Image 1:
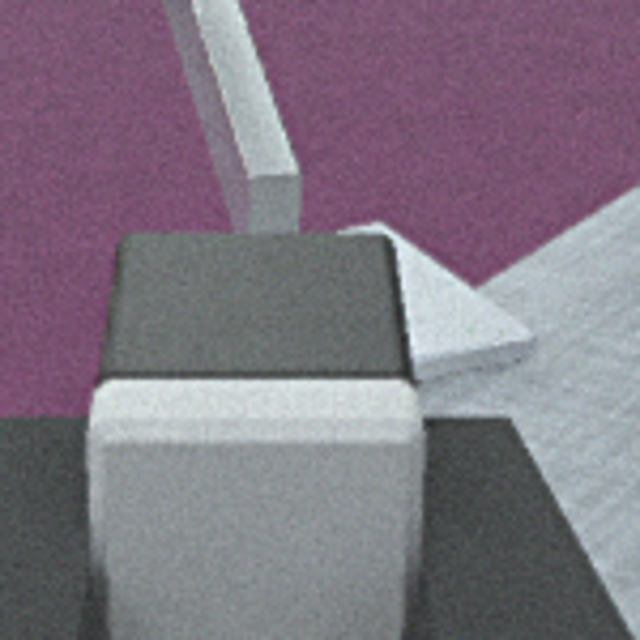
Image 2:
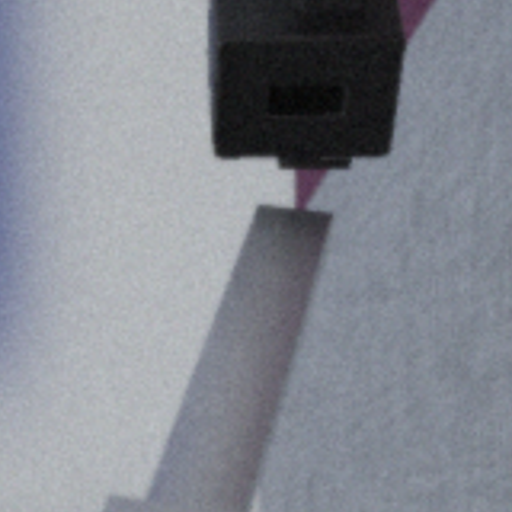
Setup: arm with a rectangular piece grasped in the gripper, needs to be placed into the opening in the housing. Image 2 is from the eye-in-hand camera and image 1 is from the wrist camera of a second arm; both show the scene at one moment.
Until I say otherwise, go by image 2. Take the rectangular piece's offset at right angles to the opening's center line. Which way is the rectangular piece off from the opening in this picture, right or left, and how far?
Left, 2.7 mm
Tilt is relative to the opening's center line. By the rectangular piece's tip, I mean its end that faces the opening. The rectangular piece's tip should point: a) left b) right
a
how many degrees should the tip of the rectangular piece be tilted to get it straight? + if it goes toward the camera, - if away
+13.2°
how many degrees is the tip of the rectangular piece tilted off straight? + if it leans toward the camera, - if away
-13.2°
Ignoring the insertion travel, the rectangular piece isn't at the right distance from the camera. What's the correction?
Bring it closer to the camera.
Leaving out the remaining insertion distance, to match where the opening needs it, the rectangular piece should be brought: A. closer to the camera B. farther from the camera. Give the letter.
A
